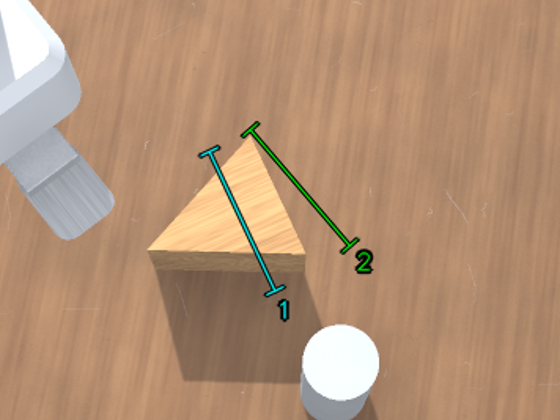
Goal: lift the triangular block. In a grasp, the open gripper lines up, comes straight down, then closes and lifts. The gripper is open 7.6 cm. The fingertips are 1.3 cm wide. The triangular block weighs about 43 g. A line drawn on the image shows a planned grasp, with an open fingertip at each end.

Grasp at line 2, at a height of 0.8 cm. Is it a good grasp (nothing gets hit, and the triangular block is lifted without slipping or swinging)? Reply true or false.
false
